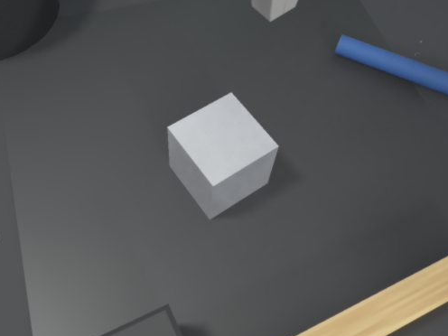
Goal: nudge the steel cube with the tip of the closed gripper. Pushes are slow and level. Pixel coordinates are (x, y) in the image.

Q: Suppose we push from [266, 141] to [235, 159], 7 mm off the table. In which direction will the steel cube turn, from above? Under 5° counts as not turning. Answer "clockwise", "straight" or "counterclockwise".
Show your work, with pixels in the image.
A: In the image, it goes mostly left.
The center of mass is at [220, 156]. Projected to the push's height, it's at [218, 169].
The push's line passes through the center of mass.
Pushing left, through the center of mass, slides it with almost no turn.
Answer: straight
